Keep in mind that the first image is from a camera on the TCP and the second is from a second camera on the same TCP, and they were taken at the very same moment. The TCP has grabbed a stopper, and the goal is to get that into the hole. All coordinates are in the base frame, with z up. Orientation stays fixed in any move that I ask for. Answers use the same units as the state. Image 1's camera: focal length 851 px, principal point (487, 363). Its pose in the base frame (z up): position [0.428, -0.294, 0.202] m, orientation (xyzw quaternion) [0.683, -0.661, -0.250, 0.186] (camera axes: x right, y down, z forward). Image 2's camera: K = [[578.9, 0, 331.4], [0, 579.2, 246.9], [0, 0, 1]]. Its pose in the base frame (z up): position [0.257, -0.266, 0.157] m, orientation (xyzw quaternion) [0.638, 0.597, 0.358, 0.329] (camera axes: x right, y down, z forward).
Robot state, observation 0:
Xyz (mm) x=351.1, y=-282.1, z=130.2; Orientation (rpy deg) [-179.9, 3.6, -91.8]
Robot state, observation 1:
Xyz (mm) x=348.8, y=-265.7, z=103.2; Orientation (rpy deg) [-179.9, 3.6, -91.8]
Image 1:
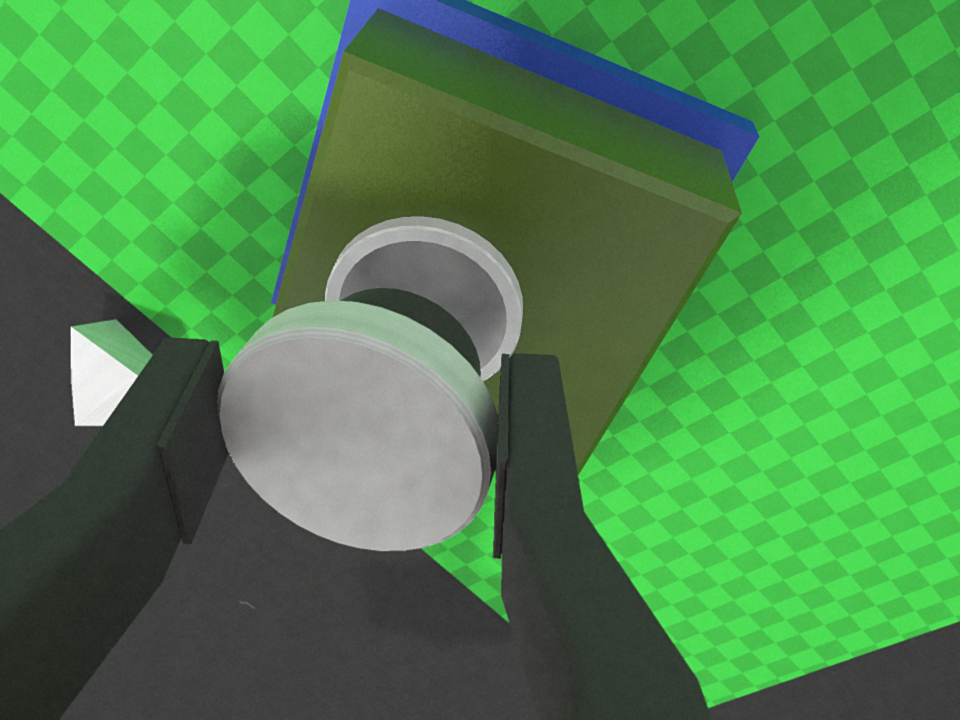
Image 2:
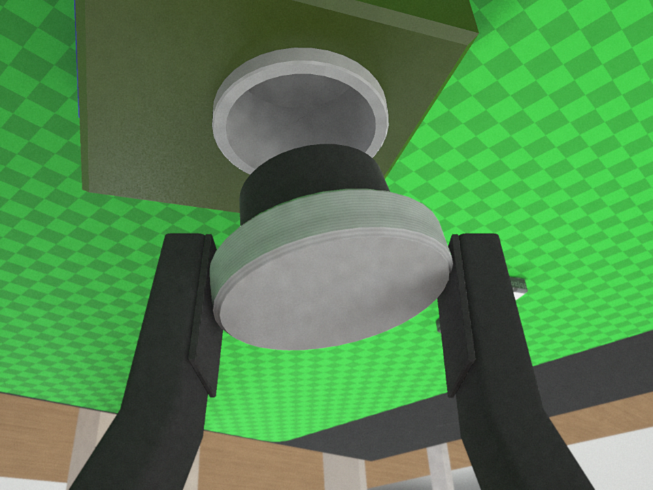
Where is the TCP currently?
x=348.8, y=-265.7, z=103.2
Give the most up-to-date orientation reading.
[-179.9, 3.6, -91.8]
